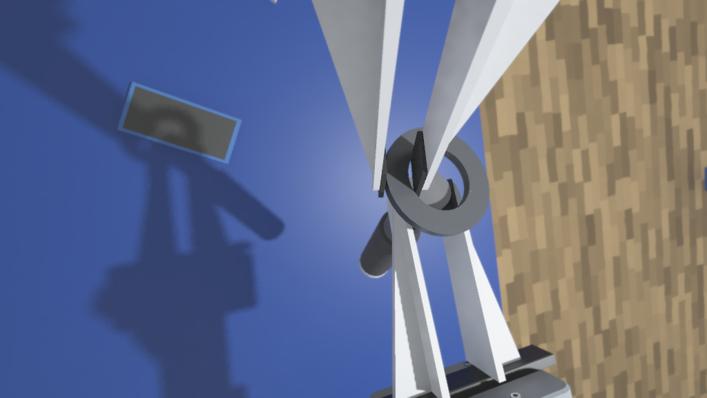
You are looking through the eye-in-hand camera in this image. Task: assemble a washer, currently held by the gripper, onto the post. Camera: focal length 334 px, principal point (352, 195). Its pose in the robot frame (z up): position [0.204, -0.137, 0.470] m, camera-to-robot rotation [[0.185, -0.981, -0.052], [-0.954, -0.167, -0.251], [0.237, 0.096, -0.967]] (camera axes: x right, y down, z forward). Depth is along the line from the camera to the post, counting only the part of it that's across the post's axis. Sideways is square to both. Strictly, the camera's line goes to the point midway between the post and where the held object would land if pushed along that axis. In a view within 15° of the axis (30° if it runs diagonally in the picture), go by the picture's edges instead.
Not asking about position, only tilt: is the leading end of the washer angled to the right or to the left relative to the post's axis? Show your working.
Leading end at (434, 181)
10 mm back along its center line: (445, 173)
If it were straight, that would be at (442, 171)
The difference has a component of 3.9 px to the right
At about 2.2 px/mm, that's 3.9 / 2.2 = 1.8 mm
Its back end leans asin(1.8 / 10) = 10° that way, so its leading end points to the left
=> Left
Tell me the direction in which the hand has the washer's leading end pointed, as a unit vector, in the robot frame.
[-0.43, -0.01, -0.91]
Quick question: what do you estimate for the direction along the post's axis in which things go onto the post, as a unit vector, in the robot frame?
[-0.47, -0.19, -0.86]
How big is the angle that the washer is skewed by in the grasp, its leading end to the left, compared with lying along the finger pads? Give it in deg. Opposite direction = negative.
17
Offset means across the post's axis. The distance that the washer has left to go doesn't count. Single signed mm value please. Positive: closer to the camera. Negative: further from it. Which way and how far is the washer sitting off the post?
-2.1
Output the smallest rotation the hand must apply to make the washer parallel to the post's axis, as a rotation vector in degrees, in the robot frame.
[-9, 3, 4]
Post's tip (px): (429, 189)
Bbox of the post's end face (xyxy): [408, 169, 450, 209]
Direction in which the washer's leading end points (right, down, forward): [-0.28, 0.33, 0.90]
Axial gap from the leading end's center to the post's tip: 5.2 mm
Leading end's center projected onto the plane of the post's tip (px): (431, 186)
